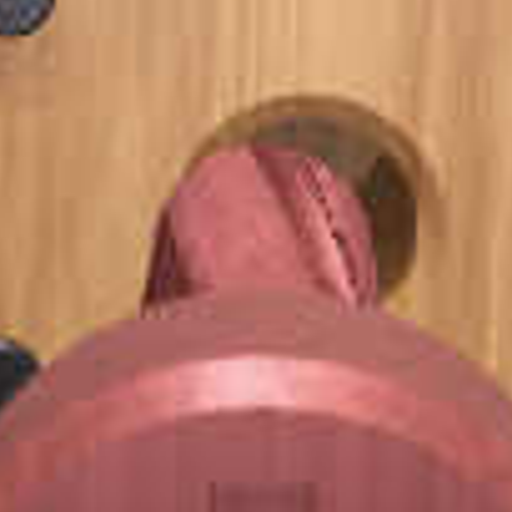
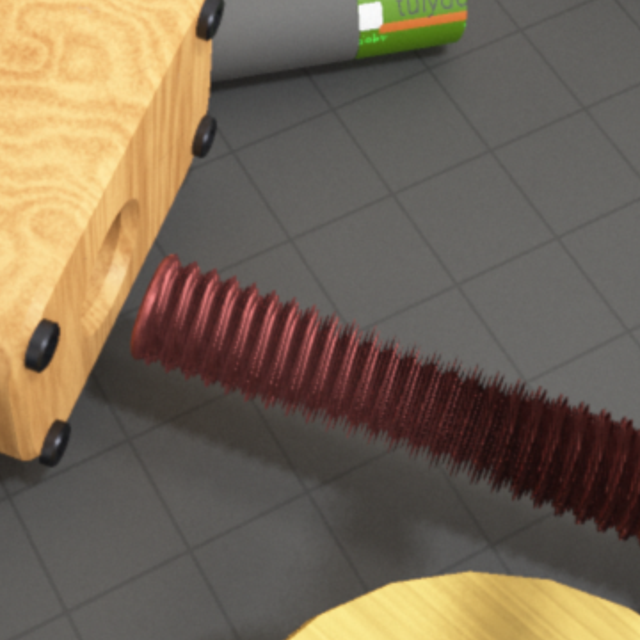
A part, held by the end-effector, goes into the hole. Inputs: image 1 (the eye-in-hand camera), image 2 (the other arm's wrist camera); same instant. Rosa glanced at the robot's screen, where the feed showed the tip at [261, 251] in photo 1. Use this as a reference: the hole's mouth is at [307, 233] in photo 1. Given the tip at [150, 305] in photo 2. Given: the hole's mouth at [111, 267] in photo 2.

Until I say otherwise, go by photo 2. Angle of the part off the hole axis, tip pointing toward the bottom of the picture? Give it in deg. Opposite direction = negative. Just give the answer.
0
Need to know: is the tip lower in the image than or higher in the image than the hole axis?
Lower
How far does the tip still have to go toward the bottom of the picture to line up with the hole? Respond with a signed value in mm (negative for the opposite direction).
-3.1
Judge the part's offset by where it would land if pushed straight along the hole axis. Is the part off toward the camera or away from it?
toward
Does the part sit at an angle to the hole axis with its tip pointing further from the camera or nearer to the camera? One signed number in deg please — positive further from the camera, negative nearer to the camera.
-1
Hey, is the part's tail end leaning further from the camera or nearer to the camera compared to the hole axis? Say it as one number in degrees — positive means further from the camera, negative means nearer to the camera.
1
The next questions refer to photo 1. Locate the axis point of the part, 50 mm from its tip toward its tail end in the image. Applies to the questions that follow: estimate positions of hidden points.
[261, 420]
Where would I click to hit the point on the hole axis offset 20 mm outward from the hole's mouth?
[312, 284]
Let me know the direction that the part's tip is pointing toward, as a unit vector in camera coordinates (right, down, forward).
[0.00, -0.28, 0.96]
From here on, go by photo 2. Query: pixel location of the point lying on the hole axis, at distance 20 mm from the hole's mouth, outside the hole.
[245, 315]
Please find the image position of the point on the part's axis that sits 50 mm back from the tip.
[498, 432]
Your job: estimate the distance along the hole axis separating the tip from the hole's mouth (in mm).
7.4 mm
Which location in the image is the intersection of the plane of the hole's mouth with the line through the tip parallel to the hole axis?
[101, 288]
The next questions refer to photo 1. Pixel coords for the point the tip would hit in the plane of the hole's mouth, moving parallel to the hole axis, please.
[261, 233]
